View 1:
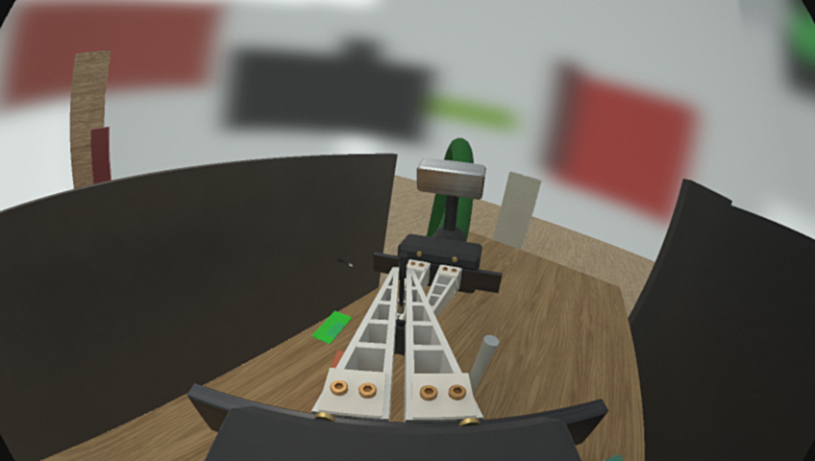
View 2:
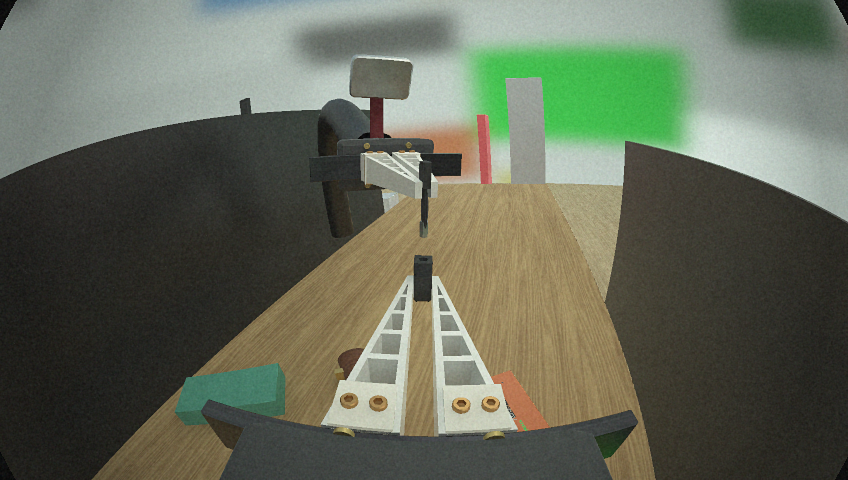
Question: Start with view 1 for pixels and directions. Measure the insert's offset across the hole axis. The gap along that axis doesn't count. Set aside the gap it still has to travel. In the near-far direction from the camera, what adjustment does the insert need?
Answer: Move it farther from the camera.
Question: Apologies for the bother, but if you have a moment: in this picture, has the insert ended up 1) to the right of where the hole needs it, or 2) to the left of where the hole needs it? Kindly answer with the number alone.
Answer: 2
